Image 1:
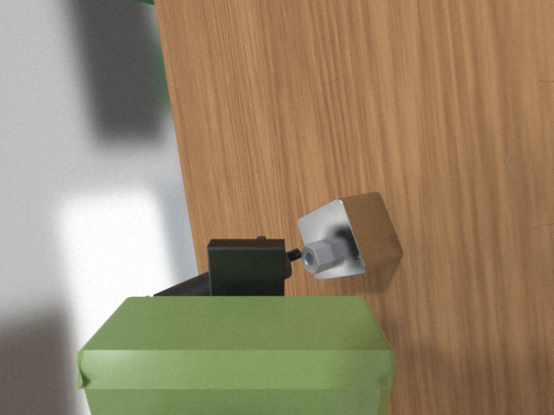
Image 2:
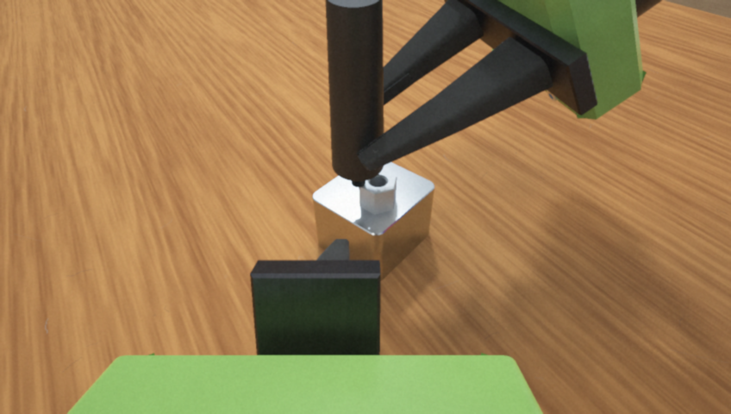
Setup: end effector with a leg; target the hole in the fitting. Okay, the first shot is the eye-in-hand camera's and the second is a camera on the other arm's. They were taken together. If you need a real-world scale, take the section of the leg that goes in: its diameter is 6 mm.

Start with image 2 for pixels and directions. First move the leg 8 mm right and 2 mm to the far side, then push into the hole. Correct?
Not yet. Tilt the leg's back end 8° to the far side, pivoting on its tip. Then make that move, and slide it straight in.
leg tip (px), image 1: [298, 253]
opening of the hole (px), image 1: [308, 259]
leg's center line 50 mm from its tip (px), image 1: [213, 288]
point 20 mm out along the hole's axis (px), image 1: [277, 269]
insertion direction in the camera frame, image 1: [0.85, -0.15, 0.50]
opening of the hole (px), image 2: [378, 180]
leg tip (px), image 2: [358, 182]
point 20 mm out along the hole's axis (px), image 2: [378, 139]
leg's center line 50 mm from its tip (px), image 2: [355, 74]
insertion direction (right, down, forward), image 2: [0.01, 0.74, 0.67]
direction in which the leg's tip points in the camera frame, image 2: [0.00, 0.65, 0.76]
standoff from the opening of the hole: 1 mm
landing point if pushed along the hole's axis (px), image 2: [358, 183]
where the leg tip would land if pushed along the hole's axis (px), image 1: [299, 252]
